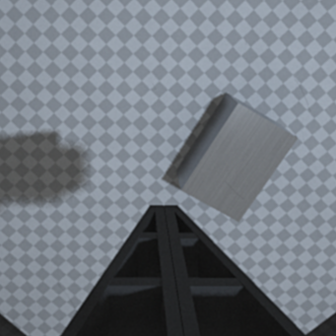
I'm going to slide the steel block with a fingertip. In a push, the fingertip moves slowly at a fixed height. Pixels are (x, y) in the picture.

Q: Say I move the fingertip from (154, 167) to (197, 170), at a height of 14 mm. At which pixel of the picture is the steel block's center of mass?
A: (232, 155)

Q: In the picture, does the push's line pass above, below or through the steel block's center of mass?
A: Below it

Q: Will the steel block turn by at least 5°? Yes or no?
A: Yes
